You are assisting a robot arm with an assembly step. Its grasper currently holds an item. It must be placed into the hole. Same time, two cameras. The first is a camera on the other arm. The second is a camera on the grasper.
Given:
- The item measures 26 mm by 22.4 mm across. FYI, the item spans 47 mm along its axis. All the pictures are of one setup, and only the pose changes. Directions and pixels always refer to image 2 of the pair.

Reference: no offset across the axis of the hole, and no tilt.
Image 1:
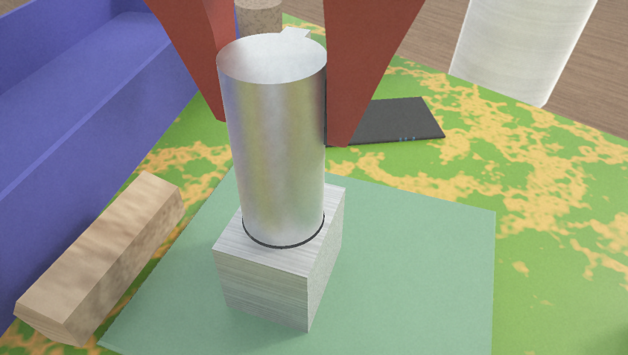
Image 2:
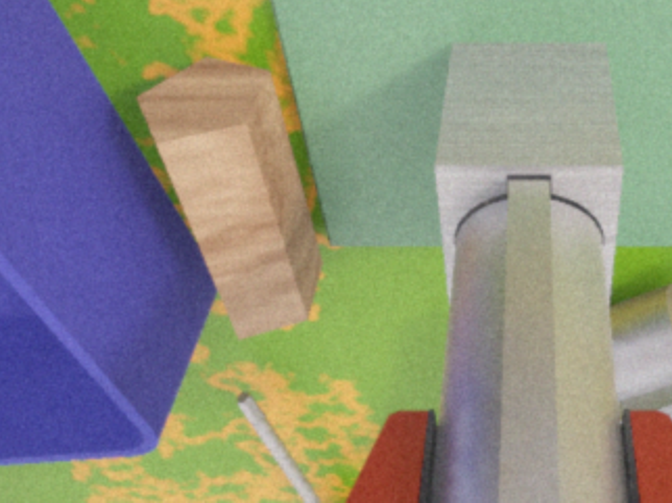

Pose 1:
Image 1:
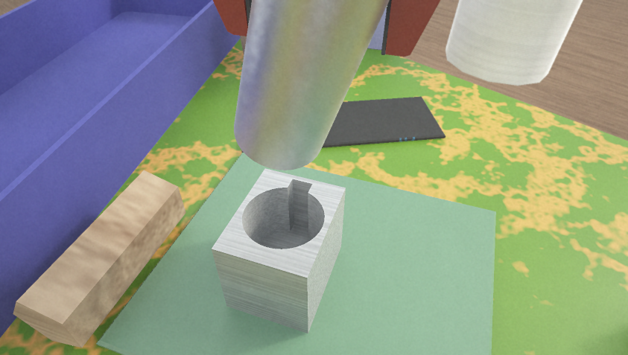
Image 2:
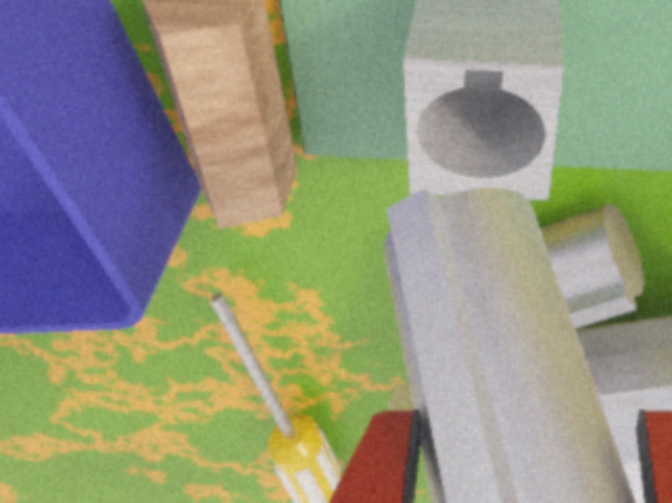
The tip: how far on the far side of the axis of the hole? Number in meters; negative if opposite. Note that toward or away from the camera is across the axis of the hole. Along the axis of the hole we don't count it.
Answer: -0.0050
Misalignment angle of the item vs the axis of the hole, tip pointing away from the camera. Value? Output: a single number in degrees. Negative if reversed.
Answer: -9
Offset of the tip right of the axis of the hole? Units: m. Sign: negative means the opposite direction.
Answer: -0.0022
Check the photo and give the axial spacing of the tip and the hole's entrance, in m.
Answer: 0.0249 m

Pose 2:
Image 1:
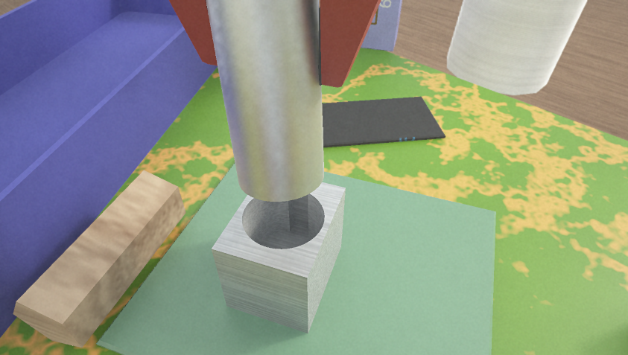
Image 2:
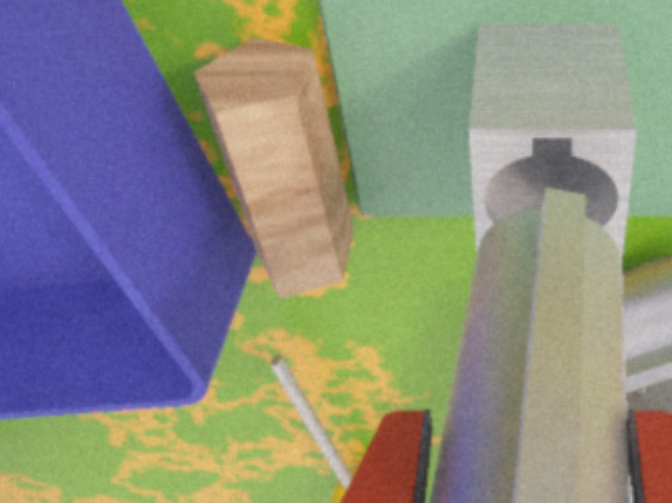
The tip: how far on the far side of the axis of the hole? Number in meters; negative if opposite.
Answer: -0.0019
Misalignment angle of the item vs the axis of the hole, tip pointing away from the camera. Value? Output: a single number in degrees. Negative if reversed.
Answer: 7
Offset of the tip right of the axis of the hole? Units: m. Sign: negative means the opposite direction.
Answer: -0.0006
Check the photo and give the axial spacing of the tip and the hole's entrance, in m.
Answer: 0.0136 m

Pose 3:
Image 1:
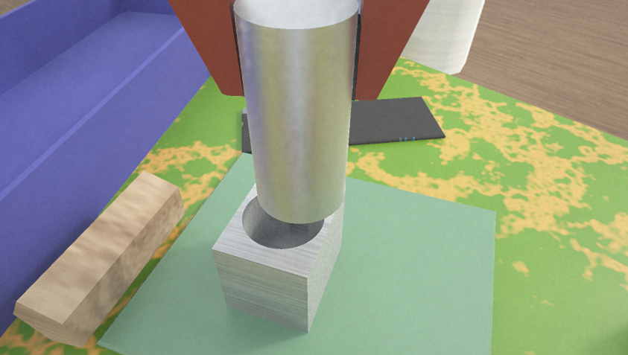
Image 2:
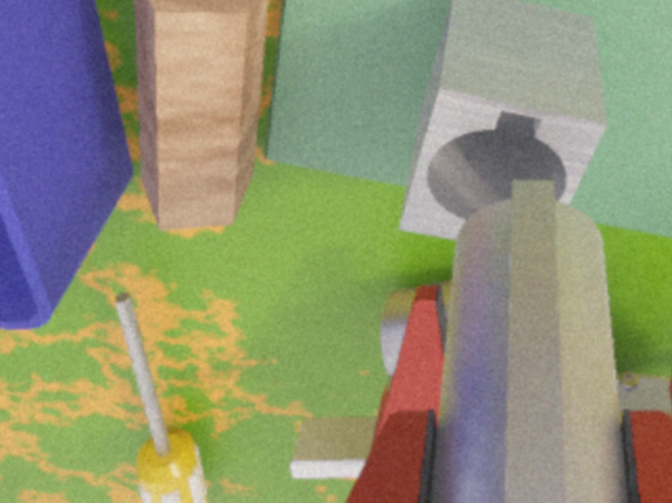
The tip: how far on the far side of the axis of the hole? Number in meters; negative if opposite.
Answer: 0.0016
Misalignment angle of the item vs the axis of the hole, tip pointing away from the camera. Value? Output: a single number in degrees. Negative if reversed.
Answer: 0
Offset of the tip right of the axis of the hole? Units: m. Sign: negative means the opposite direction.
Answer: 0.0053
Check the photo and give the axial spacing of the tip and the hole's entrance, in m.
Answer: 0.0118 m

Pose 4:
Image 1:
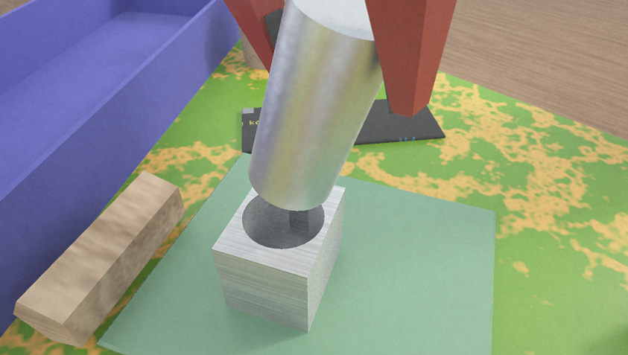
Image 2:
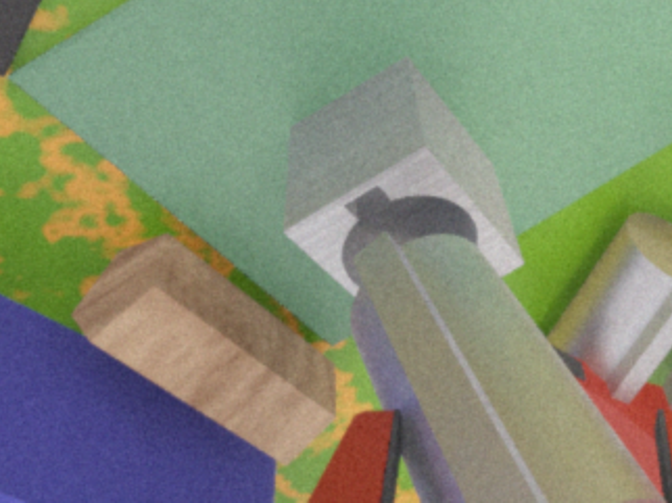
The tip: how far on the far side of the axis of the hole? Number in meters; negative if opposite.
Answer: -0.0029
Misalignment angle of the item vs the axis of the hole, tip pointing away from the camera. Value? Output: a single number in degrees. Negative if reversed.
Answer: 7
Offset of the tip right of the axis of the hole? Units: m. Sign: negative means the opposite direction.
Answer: 0.0007
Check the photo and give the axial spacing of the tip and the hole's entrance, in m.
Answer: 0.0138 m
